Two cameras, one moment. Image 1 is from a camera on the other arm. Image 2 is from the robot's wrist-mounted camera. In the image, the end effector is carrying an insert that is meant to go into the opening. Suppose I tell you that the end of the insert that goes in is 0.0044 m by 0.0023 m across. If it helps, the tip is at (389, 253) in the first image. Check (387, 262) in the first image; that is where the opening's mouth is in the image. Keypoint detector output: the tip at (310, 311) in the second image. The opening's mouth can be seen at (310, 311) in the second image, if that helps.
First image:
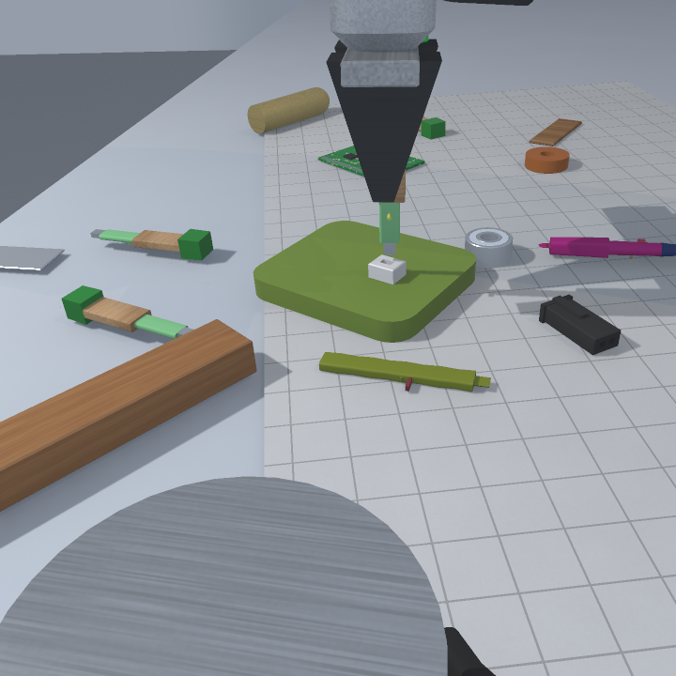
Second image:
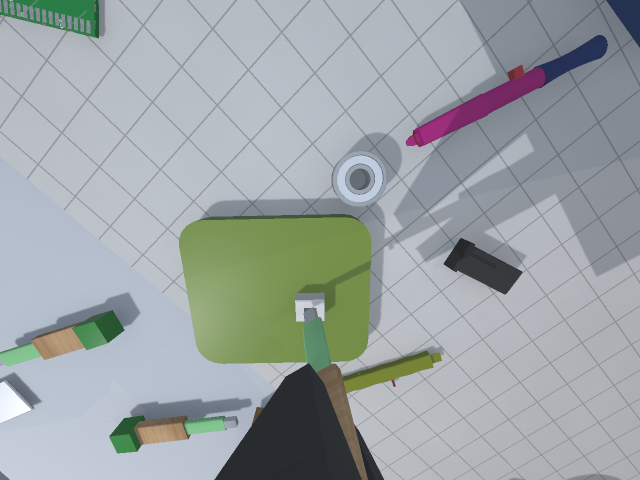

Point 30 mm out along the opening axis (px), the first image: (385, 187)
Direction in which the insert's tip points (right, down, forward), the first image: [0.05, 0.67, 0.74]
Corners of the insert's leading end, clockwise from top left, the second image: (304, 312), (313, 306), (315, 310), (307, 315)
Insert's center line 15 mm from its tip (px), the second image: (315, 344)
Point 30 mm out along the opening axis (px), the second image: (305, 373)
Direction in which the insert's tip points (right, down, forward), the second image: [-0.15, -0.43, 0.89]
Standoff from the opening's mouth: 3 mm
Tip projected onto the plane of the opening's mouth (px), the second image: (310, 306)
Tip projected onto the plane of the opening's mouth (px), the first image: (389, 260)
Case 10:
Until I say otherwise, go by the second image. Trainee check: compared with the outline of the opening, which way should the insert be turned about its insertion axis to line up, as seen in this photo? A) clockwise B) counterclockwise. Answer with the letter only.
A
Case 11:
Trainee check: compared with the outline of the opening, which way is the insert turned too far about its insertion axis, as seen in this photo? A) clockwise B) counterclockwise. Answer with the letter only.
B
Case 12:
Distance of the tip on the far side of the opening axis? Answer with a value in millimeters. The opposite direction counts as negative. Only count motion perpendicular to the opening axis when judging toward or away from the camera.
-2
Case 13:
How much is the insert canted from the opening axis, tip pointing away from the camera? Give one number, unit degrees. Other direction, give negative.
-11.0
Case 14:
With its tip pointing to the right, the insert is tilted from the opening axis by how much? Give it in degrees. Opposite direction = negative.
-9.6
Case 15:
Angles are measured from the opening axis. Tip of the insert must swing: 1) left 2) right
2
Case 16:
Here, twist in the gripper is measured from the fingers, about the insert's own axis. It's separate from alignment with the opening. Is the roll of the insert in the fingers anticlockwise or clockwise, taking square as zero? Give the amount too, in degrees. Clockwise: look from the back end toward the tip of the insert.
0.7° clockwise
